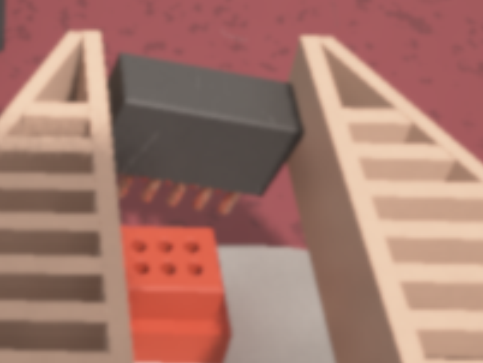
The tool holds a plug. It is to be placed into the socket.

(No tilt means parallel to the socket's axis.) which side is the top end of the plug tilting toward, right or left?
right

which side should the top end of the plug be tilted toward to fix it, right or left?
left

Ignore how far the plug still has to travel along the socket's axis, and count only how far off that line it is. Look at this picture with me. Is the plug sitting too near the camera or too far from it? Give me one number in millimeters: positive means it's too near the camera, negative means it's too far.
-5.1 mm

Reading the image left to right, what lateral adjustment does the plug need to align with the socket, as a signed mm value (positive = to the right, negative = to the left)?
-2.3 mm

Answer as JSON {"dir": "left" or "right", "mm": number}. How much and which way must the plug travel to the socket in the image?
{"dir": "left", "mm": 2.3}
